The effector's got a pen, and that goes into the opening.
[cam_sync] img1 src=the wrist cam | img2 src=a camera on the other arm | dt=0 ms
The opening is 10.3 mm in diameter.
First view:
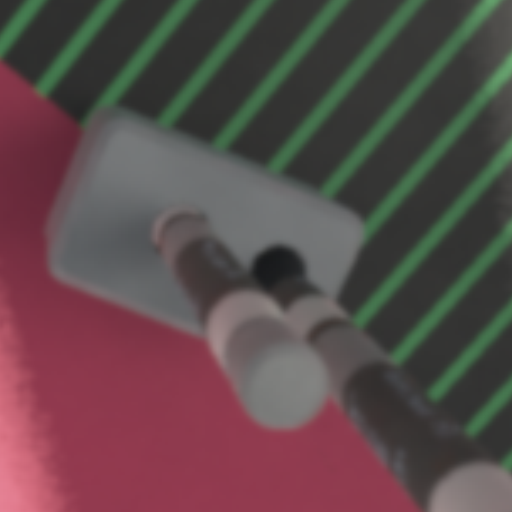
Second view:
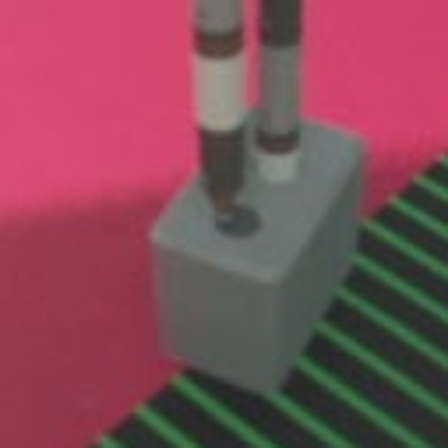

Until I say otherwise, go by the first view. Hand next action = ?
Move the pen 1.0 mm left and 3.3 mm up in the image. Then slide it straight in.
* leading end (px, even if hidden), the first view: (282, 290)
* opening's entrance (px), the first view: (278, 272)
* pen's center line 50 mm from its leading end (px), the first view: (339, 353)
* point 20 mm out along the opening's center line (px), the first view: (297, 293)
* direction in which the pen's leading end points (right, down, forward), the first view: [0.00, -0.29, 0.96]
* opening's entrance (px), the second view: (238, 220)
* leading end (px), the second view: (223, 221)
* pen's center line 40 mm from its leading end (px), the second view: (219, 71)
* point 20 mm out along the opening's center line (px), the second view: (238, 149)
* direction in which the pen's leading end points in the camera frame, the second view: [0.06, 0.63, 0.77]
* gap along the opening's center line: 0.2 mm
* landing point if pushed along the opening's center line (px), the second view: (223, 222)
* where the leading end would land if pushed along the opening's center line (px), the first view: (282, 290)

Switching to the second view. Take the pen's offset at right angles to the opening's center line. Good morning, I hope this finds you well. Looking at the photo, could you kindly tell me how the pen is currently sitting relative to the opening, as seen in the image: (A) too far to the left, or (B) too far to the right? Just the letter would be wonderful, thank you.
A
